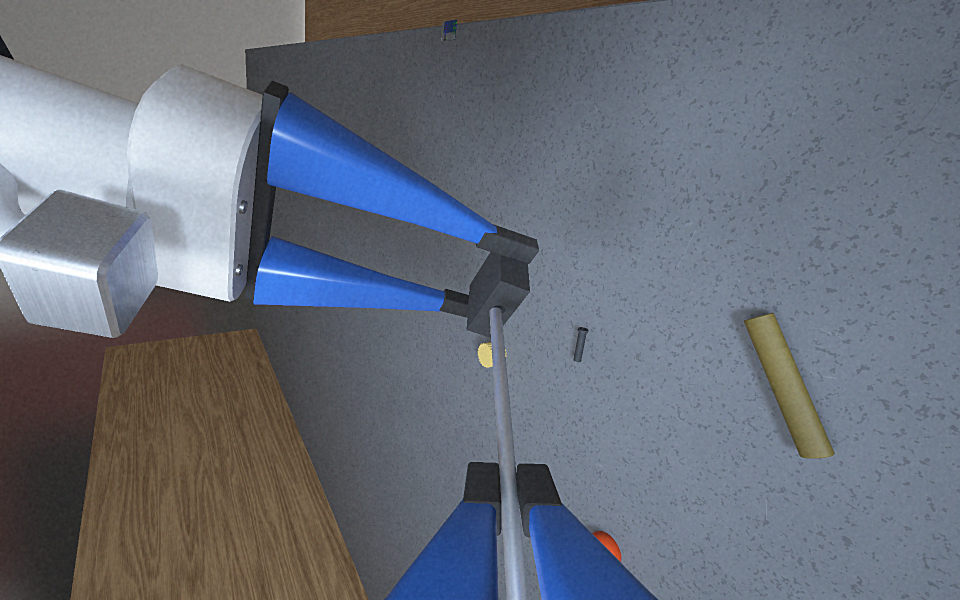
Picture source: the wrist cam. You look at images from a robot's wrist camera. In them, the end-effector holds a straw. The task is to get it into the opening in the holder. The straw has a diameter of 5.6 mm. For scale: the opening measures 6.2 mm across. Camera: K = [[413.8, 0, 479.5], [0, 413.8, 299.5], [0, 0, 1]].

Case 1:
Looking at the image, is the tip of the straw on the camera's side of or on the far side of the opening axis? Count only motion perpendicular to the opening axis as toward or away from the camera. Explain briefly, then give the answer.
Tip at (495, 311), opening at (499, 309)
Gap along the axis ≈ 6.2 mm
Pushed straight in, it lands at (495, 302)
Its miss has a component of 7.6 px towards the camera
Scale that way ≈ 1.46 px/mm
Offset = 7.6 / 1.46 = 5.2 mm
Final answer: Camera's side

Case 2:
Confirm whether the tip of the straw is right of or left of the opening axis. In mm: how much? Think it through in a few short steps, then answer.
Tip at (495, 311), opening at (499, 309)
Gap along the axis ≈ 6.2 mm
Pushed straight in, it lands at (495, 302)
Its miss has a component of 3.5 px left
Scale that way ≈ 2.1 px/mm
Offset = 3.5 / 2.1 = 1.7 mm
Final answer: 1.7 mm left

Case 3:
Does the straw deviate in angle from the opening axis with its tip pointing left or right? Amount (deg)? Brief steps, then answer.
Tip at (495, 311)
50 mm back along its center line: (502, 405)
If it were straight, that would be at (494, 408)
The difference has a component of 7.7 px right
At about 2.67 px/mm, that's 7.7 / 2.67 = 2.9 mm
Its rear end leans asin(2.9 / 50) = 3° that way, so its tip points left
Final answer: 3 degrees left

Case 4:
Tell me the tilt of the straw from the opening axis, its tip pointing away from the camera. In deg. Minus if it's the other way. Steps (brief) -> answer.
If it were straight, the straw would be seen about 47° from end-on
It's seen about 44° from end-on
Its rear end leans 47 - 44 = 3° towards the camera, so its tip points away from the camera
Final answer: 3
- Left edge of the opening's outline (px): (492, 309)
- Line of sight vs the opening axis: 47 degrees
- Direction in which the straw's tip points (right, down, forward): [-0.02, -0.68, 0.74]
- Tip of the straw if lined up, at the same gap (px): (499, 319)
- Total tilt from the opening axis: 4 degrees
